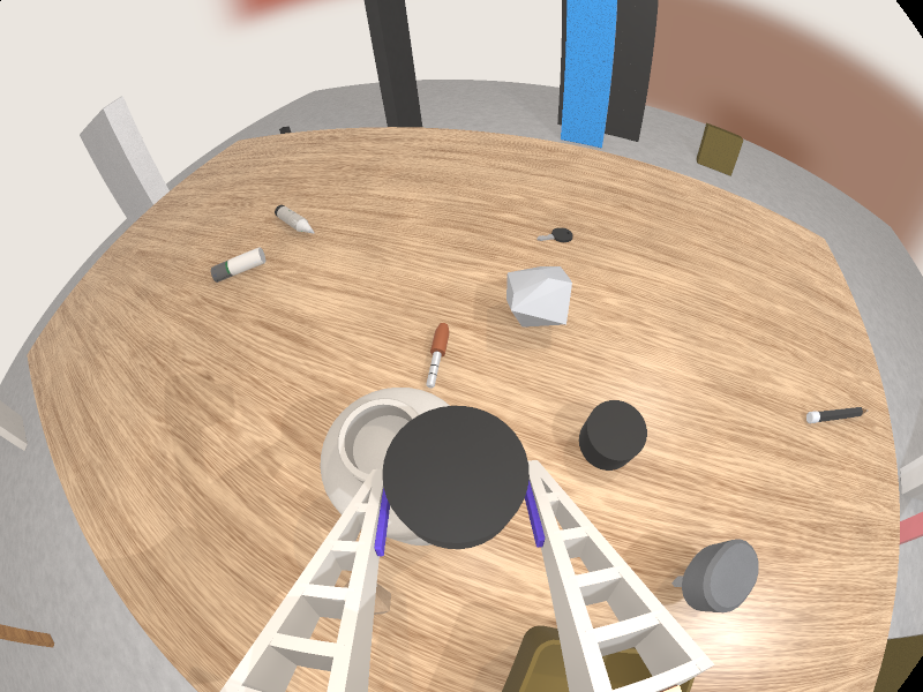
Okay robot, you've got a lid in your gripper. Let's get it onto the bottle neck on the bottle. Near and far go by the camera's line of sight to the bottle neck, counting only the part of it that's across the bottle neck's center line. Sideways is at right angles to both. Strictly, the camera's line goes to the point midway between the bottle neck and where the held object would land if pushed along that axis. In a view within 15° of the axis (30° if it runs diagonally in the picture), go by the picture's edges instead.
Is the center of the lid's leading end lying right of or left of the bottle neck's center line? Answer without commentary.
right
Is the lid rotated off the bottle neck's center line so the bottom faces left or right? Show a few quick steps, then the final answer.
Bottom at (456,489)
20 mm back along its center line: (455,473)
If it were straight, that would be at (452,475)
The difference has a component of 4.2 px right
At about 3.37 px/mm, that's 4.2 / 3.37 = 1.2 mm
Its tail end leans asin(1.2 / 20) = 3° that way, so its bottom points left
=> left
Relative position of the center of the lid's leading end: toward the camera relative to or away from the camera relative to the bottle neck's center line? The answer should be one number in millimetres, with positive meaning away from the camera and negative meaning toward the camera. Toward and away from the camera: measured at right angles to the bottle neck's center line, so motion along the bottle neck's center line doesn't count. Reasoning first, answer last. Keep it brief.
Bottom at (456,489), bottle neck at (380,438)
Gap along the axis ≈ 3.3 mm
Pushed straight on, it lands at (457,491)
Its miss has a component of 84.6 px toward the camera
Scale that way ≈ 2.54 px/mm
Offset = 84.6 / 2.54 = 33.3 mm
=> -33.3
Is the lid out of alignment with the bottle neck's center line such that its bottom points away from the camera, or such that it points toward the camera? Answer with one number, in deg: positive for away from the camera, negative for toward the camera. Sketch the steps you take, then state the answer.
Bottom at (456,489)
20 mm back along its center line: (455,473)
If it were straight, that would be at (452,475)
The difference has a component of 0.2 px away from the camera
At about 3.24 px/mm, that's 0.2 / 3.24 = 0.1 mm
Its tail end leans asin(0.1 / 20) = 0° that way
=> 0
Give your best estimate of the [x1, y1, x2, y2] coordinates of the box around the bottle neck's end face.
[338, 399, 424, 481]
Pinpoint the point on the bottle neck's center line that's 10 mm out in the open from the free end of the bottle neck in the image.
(373,428)
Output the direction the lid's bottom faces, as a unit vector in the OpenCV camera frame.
[0.03, 0.61, 0.79]
